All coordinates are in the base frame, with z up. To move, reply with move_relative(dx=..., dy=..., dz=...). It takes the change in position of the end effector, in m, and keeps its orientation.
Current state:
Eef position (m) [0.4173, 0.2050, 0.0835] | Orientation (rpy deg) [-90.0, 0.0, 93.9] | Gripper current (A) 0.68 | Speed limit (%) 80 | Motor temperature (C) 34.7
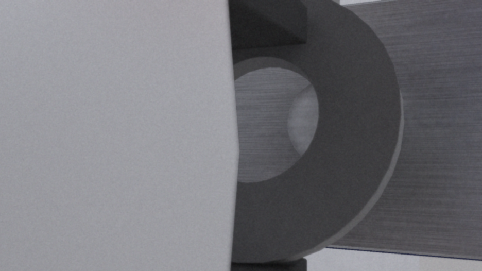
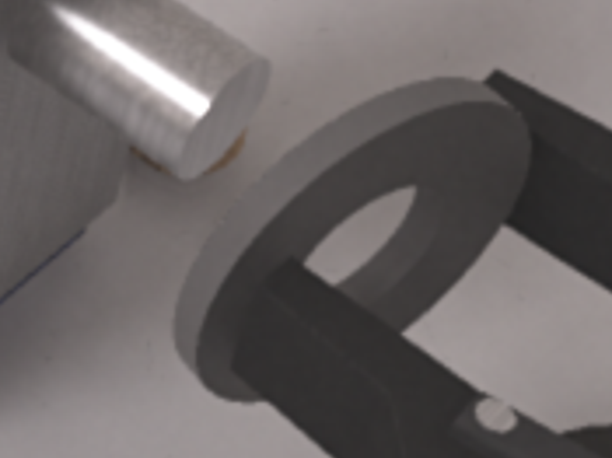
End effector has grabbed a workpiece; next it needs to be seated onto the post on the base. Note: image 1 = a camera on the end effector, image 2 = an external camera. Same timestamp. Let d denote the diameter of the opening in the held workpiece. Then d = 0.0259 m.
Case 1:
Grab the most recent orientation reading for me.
[-90.0, 0.0, 93.9]

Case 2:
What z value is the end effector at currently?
0.0835 m

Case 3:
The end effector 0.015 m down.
move_relative(dx=0.0000, dy=0.0000, dz=-0.0150)
